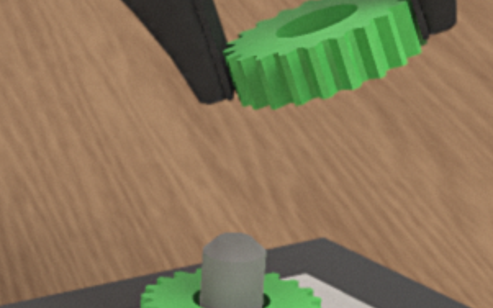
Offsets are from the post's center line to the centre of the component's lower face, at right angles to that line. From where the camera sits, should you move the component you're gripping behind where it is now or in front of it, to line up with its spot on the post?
Behind
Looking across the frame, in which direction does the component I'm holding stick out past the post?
To the right.
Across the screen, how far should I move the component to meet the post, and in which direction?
12 mm to the left
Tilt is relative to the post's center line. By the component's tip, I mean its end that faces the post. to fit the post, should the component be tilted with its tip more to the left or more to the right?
left
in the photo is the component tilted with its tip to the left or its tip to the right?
right
